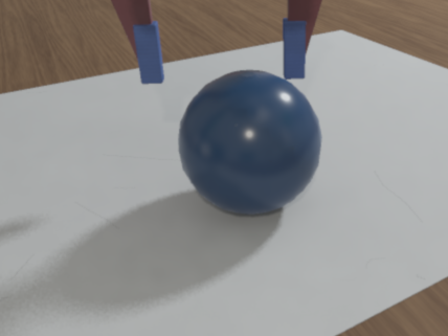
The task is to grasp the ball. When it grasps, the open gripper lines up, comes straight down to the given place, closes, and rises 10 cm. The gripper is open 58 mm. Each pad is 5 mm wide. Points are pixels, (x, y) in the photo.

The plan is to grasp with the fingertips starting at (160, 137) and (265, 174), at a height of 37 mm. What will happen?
A finger catches its edge, and pushes it aside.
